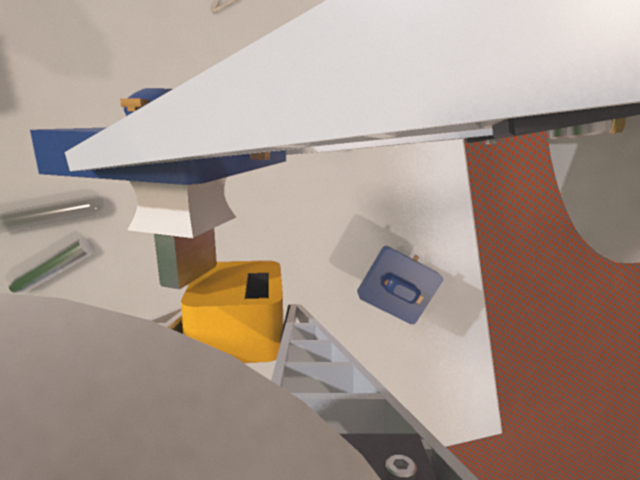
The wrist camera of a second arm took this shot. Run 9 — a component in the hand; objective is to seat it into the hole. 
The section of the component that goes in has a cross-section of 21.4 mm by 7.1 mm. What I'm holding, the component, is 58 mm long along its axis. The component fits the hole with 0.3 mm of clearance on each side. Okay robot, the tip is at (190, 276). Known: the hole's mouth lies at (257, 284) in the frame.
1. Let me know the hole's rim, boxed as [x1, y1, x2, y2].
[244, 272, 269, 299]
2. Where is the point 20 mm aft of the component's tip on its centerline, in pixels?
(185, 217)
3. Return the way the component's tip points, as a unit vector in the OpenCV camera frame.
[-0.01, 0.95, 0.30]
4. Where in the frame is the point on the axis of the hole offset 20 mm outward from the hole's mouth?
(255, 227)
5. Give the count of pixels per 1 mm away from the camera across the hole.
1.2
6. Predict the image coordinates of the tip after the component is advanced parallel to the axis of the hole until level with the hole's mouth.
(191, 285)
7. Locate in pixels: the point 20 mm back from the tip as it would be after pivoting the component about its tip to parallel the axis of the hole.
(185, 217)
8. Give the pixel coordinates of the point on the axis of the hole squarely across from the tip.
(257, 275)
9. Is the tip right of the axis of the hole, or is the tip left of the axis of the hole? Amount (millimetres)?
21.8 mm left
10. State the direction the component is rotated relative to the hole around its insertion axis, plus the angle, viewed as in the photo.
clockwise, 25°
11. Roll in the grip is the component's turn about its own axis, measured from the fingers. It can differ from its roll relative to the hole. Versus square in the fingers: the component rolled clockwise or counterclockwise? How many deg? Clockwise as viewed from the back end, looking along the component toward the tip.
0 degrees
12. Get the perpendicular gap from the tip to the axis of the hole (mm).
22.1
